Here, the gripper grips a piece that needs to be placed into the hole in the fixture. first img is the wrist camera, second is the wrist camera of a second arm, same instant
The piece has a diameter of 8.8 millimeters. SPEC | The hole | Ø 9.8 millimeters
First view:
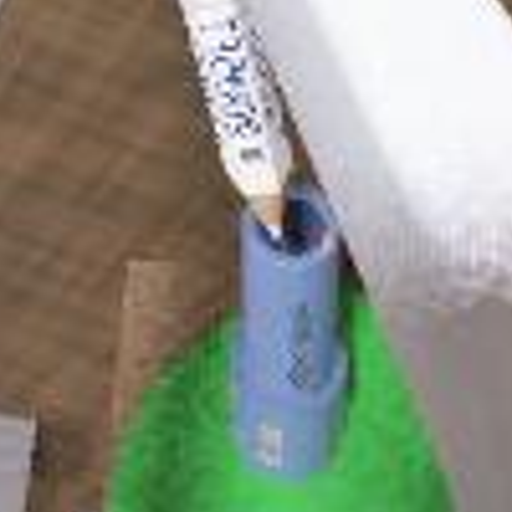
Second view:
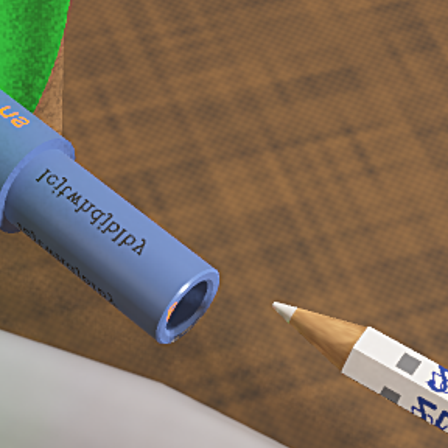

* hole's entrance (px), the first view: (291, 222)
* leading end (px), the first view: (276, 234)
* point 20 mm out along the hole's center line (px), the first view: (294, 133)
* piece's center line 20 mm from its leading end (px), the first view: (252, 139)
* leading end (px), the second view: (273, 304)
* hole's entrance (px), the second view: (189, 308)
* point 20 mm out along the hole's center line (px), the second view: (285, 383)
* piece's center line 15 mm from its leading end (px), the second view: (361, 353)
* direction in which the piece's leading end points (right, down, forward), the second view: [-0.81, -0.51, 0.30]
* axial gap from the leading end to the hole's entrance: 13 mm
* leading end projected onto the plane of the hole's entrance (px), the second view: (207, 253)
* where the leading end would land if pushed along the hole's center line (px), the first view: (275, 292)

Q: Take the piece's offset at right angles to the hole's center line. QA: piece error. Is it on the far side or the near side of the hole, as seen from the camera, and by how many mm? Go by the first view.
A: Near side, 12 mm

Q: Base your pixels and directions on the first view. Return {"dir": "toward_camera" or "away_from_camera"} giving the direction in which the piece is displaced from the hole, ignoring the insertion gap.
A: {"dir": "toward_camera"}

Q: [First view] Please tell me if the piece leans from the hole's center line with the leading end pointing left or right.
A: right

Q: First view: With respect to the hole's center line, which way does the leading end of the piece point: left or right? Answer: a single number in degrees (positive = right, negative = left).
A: 9

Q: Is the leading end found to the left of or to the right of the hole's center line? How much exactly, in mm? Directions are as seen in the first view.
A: 2 mm left

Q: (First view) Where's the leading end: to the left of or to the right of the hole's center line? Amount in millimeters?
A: 2 mm left

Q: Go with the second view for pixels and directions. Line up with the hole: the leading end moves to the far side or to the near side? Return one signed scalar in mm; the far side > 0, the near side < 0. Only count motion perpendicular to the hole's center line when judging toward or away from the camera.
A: 8

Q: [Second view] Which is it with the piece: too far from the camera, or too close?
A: Too close to the camera, 8 mm.

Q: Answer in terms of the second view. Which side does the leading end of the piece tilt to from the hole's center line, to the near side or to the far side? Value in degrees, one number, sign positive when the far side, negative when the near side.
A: -5
